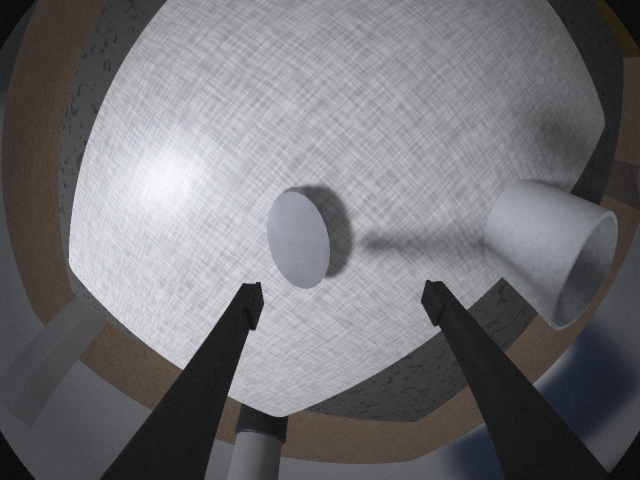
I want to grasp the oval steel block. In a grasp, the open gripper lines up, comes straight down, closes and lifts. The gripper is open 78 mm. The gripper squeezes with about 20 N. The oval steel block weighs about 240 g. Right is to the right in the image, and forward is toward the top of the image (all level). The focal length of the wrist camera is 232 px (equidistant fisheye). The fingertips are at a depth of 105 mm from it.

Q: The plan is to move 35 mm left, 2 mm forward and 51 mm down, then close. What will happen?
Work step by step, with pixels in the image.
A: Open fingertips: [231, 244] and [345, 244]
Their height above the table: 6 mm
Way in: clear.
The fingers overlap it by 9 mm from their tips.
Width at the pads: 37 mm
Once gripped, the pads press on it head-on.
Weight: about 240 g
Center of mass: [299, 239], 4 mm horizontally from the middle of where it's gripped
The pads can hold that.
Answer: It's held firmly, and lifts cleanly.

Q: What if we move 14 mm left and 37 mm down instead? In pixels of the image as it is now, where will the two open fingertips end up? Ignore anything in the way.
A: [254, 257] and [381, 257]

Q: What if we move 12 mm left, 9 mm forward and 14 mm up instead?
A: [226, 293] and [414, 294]
